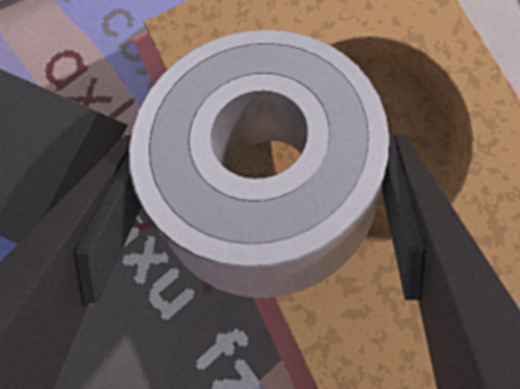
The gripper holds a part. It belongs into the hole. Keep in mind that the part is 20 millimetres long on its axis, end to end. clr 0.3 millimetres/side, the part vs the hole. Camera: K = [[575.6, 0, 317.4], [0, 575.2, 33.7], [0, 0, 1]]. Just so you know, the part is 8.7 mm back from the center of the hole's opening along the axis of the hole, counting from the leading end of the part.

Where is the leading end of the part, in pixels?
[268, 179]
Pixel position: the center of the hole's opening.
[370, 134]
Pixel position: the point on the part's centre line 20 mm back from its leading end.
[259, 133]
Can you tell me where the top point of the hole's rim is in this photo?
[368, 37]
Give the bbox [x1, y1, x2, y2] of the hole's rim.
[269, 37, 471, 241]
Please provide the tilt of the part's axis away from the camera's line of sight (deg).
22°
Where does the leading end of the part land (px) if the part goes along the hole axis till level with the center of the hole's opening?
[271, 180]
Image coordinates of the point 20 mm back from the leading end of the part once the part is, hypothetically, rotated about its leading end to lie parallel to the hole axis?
[260, 175]
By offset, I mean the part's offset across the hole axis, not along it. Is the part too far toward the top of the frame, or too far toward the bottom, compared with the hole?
Too far toward the bottom
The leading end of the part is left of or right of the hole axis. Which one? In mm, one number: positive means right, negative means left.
-21.1
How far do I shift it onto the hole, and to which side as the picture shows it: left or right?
21.1 mm to the right
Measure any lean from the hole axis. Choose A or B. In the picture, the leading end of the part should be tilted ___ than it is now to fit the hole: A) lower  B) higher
B
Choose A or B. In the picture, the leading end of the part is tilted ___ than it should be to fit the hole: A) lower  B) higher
A
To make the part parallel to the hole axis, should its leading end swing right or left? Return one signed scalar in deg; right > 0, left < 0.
-1
